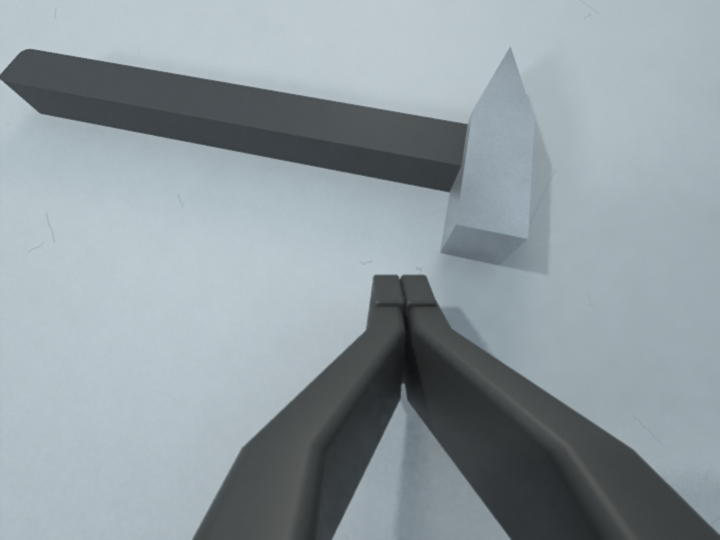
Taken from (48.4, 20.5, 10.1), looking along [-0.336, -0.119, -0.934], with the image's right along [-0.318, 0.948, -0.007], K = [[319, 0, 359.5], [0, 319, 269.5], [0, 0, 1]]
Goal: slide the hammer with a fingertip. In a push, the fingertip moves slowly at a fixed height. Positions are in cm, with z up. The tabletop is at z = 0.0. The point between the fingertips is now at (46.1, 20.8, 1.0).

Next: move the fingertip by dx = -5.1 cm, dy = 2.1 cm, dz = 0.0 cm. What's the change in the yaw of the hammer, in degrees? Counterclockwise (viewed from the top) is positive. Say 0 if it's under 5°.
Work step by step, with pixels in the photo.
The push goes from (397, 314) to (499, 191).
In the photo, it goes mostly up.
The center of mass is at (452, 159).
The push's line passes right of the center of mass.
Pushing up, right of the center of mass, turns it counterclockwise.
Answer: 29

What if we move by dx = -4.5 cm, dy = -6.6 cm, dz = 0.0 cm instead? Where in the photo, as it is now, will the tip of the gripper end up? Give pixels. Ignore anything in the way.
(256, 141)
